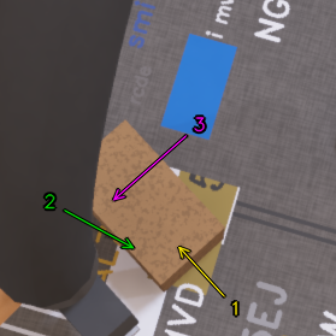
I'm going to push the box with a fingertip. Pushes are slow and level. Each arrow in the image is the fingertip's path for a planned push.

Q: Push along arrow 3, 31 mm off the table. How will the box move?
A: It slides, and turns counterclockwise by about 30° (seen from above).
